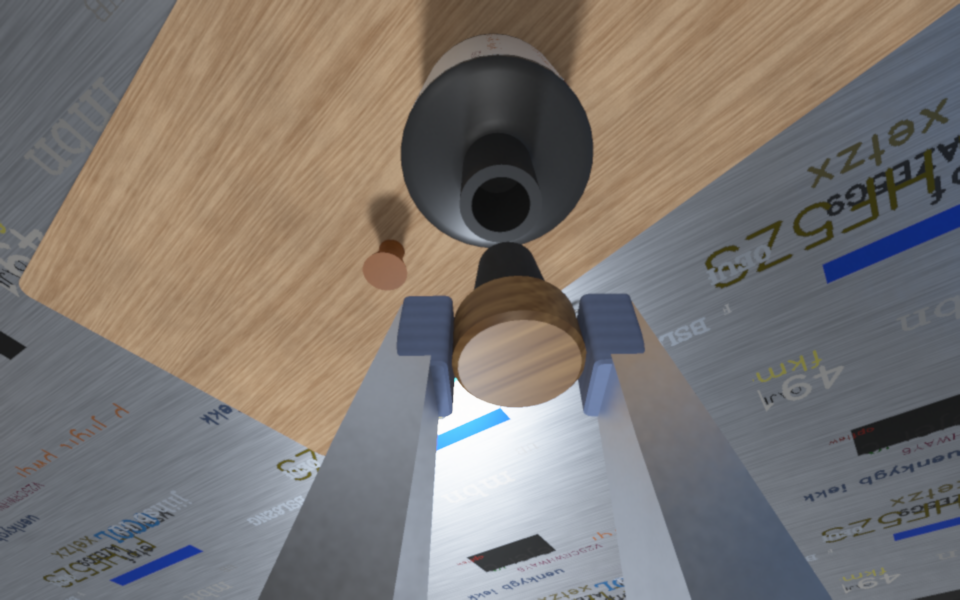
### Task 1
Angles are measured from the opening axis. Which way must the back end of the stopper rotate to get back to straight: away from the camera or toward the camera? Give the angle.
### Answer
Toward the camera, 2°
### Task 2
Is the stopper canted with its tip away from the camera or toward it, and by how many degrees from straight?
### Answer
Tip toward the camera, 2°
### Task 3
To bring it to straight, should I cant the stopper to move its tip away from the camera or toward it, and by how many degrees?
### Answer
Tip away from the camera, 2°
